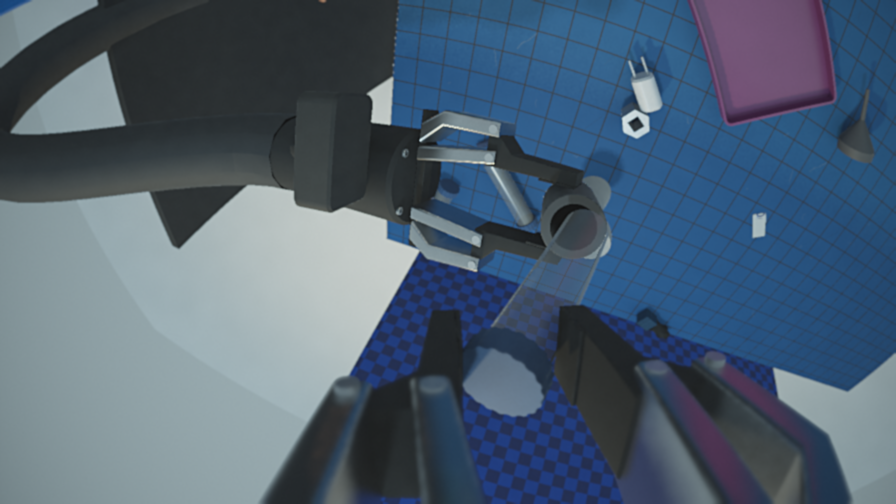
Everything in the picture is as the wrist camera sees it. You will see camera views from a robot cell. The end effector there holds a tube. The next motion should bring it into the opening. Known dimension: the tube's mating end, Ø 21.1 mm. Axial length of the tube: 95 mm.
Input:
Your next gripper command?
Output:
Tilt the tube's tail end 19.4° right and 4.9° to the near side, pivoting on its leading end. Move the tube 5.4 mm left and 0.9 mm to the far side. Then slide it straight in.

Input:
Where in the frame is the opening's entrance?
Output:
(573, 227)

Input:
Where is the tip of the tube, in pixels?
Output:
(586, 230)

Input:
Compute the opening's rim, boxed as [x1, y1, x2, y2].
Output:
[549, 203, 597, 250]

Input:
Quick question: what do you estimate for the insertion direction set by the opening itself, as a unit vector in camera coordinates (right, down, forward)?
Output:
[0.25, -0.36, 0.90]

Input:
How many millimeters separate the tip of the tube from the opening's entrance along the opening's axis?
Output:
11.1 mm

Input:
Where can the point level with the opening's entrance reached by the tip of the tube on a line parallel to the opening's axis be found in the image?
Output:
(584, 223)

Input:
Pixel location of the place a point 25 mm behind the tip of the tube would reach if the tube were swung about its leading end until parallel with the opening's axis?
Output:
(591, 249)

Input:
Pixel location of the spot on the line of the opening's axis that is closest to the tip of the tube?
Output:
(575, 234)

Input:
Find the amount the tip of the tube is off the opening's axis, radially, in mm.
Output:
5.4
